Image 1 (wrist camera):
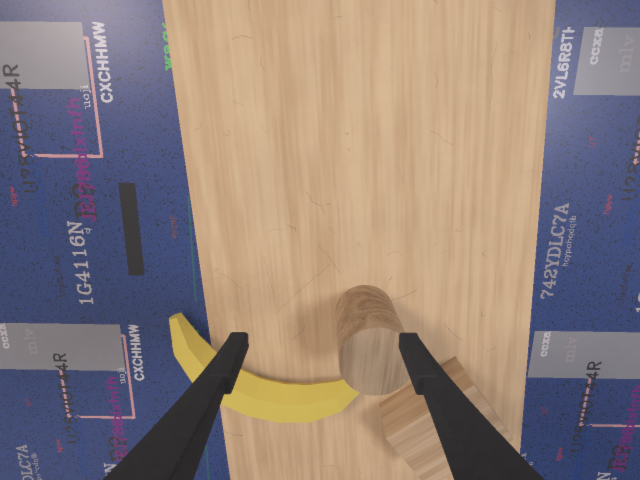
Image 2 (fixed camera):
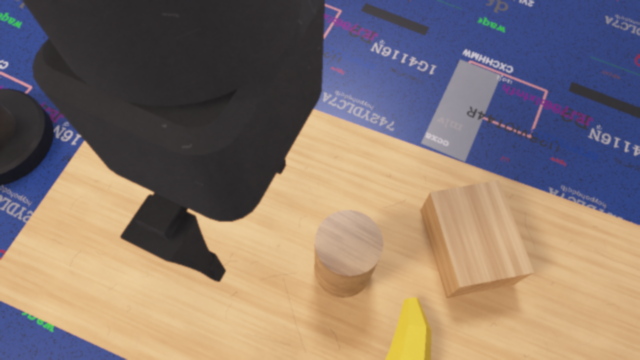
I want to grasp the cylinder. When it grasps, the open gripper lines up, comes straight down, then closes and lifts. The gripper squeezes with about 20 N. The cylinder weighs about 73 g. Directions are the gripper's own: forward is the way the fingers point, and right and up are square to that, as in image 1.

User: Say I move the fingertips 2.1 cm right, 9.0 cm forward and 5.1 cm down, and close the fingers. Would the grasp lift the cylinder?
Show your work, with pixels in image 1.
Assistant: Open fingertips: (309, 341) and (399, 342)
Their height above the table: 4.7 cm
Way in: a finger hits the cylinder at (414, 366).
Answer: No.

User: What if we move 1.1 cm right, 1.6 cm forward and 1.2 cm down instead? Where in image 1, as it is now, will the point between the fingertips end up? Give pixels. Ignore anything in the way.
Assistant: (346, 347)

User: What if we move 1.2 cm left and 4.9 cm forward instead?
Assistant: (300, 294)
